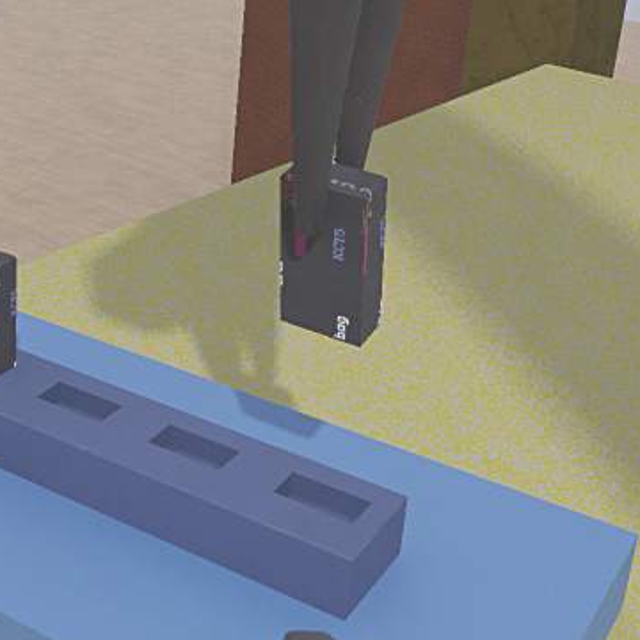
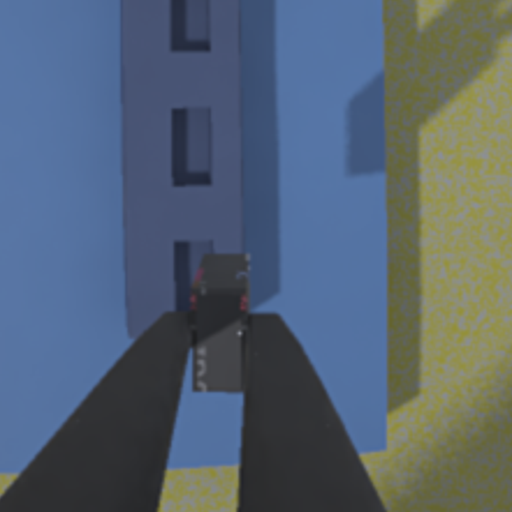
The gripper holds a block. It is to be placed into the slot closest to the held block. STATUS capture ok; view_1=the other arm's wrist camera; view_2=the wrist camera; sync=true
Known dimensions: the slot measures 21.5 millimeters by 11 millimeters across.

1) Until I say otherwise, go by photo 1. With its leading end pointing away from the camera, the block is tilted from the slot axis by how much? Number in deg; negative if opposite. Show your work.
If it were straight, the block would be seen about 64° from end-on
It's seen about 54° from end-on
Its rear end leans 64 - 54 = 10° toward the camera, so its leading end points away from the camera
Answer: 10

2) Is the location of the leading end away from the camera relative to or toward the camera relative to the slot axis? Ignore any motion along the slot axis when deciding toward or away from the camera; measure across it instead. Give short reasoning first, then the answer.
Photo 1: leading end at (329, 325), slot at (322, 497)
Photo 2: leading end at (226, 297), slot at (194, 279)
Let g be the gap along the axis, d the offset away from photo 1's camera, and s the offset to the right in photo 1
s ≈ -2.8 mm
In photo 1 it looks 39.5 mm out along the axis: 0.83 g + 0.55 d = 39.5
In photo 2 it looks 3.9 mm across the axis (right is positive): 0.99 d - 0.15 s = 3.9
Solving: g = 45.3 mm, d = 3.5 mm
Answer: Away

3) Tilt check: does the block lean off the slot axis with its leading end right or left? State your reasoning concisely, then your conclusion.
Leading end at (329, 325)
30 mm back along its center line: (332, 216)
If it were straight, that would be at (342, 207)
The difference has a component of 8.9 px left
At about 4.51 px/mm, that's 8.9 / 4.51 = 2.0 mm
Its rear end leans asin(2.0 / 30) = 4° that way, so its leading end points right
Answer: Right

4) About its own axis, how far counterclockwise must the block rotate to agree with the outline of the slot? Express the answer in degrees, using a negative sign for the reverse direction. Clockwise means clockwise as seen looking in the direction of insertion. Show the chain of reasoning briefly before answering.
Across its leading end, its midline runs from (294, 313) to (366, 337)
Matched to the slot, that would run from (293, 313) to (366, 337)
So it's rolled about 1° clockwise
Answer: 1

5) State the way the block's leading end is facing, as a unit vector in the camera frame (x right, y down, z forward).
[0.07, 0.86, 0.51]

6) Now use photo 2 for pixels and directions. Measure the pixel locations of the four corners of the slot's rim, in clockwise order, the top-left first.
(173, 241), (213, 240), (215, 315), (175, 317)

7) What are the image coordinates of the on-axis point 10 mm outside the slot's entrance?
(198, 285)

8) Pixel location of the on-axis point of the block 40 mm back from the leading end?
(219, 340)

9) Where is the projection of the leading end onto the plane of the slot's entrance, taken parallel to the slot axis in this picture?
(202, 264)

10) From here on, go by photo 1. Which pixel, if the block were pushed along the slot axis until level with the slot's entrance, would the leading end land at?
(311, 487)

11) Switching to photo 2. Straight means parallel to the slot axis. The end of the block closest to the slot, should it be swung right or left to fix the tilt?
It should be swung left.
